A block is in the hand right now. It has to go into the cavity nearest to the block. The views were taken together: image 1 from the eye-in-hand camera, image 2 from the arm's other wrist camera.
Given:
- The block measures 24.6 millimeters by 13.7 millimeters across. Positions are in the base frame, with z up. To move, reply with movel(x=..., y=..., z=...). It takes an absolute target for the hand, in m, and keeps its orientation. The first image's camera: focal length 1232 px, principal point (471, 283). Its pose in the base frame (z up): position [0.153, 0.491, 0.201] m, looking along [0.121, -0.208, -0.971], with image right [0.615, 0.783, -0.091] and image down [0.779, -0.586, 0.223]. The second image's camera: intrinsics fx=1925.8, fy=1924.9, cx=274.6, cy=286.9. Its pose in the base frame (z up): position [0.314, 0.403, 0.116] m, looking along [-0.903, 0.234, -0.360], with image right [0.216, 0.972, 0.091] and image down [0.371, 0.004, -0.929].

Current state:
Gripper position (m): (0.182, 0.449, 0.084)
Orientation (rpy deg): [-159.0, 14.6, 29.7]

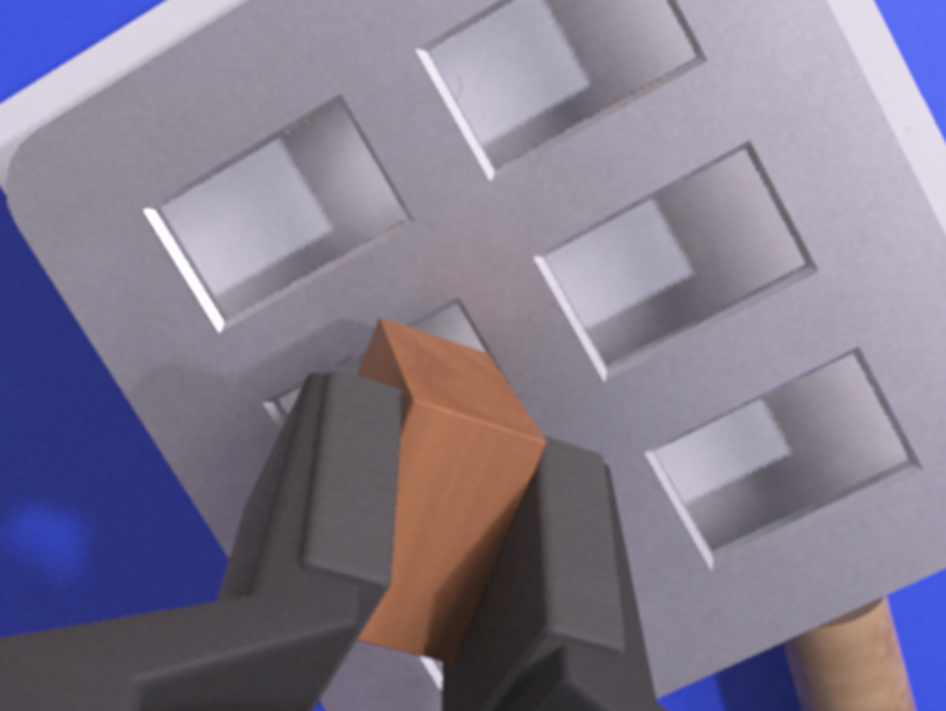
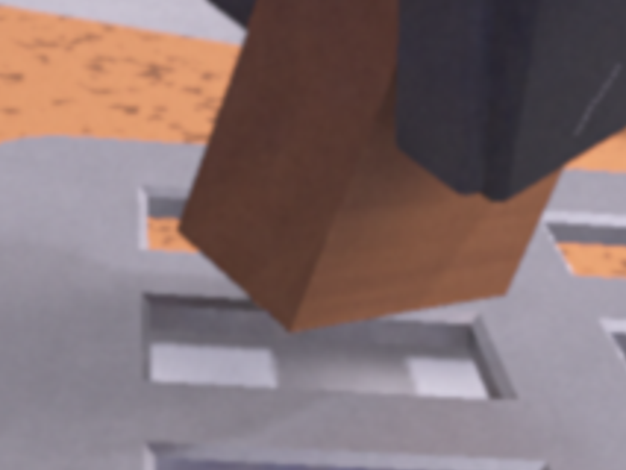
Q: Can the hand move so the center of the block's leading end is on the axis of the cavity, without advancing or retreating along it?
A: movel(x=0.181, y=0.448, z=0.084)
